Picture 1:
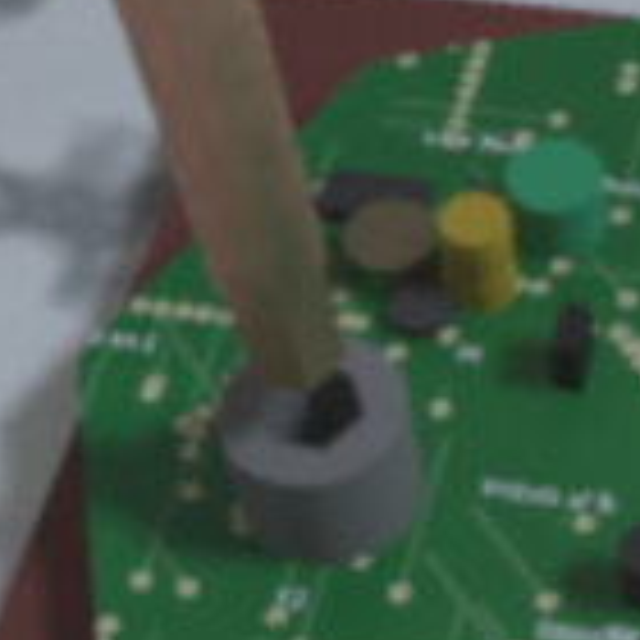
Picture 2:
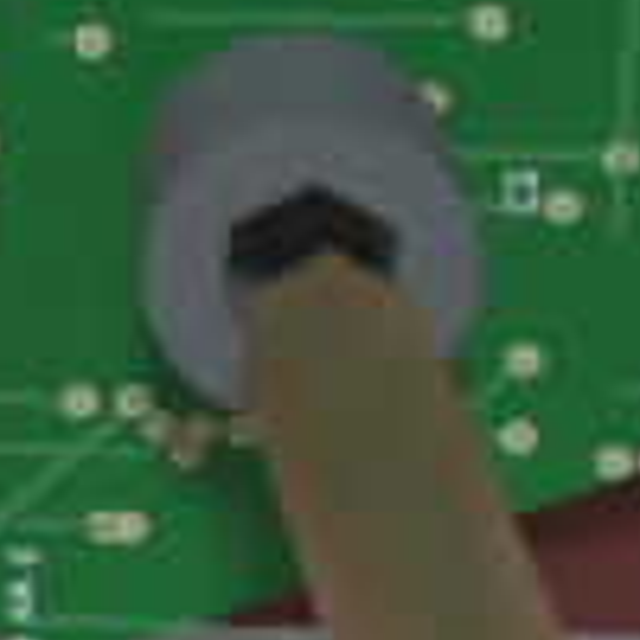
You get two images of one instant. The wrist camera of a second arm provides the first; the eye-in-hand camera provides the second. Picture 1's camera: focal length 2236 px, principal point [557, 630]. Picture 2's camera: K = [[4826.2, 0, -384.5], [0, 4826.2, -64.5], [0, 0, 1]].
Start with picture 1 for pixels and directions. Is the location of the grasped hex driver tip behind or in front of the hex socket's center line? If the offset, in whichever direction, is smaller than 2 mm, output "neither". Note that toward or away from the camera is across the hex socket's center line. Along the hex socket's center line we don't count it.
neither

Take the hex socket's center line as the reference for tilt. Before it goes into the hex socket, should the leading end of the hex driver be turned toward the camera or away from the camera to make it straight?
toward

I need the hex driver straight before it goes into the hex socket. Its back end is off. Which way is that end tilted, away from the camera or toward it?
Toward the camera.
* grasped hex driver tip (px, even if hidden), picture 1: [296, 353]
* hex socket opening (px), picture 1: [310, 407]
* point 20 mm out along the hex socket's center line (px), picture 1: [260, 207]
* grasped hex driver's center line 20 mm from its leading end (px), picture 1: [235, 159]
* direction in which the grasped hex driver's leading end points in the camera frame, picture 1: [0.08, 0.46, 0.88]
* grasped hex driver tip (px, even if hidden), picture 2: [324, 334]
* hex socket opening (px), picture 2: [310, 273]
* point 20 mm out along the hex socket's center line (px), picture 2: [354, 491]
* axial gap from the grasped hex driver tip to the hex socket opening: 5.9 mm
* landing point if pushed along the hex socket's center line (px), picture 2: [312, 274]
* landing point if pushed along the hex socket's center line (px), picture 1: [309, 407]
